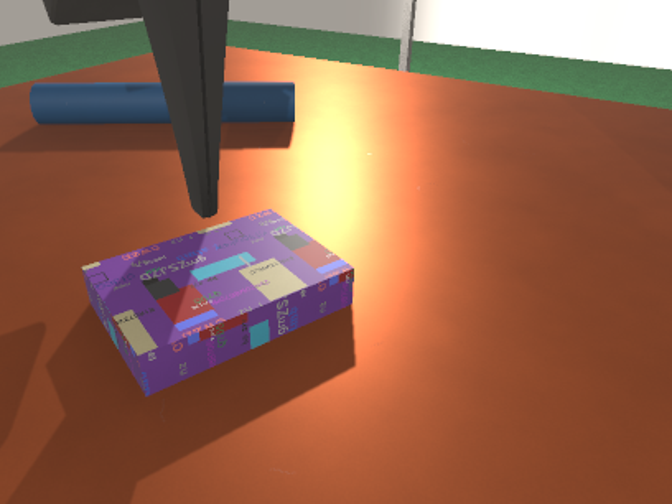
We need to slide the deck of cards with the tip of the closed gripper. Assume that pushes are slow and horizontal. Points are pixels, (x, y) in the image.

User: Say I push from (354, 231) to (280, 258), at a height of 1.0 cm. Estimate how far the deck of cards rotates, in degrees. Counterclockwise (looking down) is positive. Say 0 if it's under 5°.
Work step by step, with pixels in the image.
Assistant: In the image, it goes mostly left.
The center of mass is at (219, 285).
The push's line passes through the center of mass.
Pushing left, through the center of mass, slides it with almost no turn.
Answer: 0
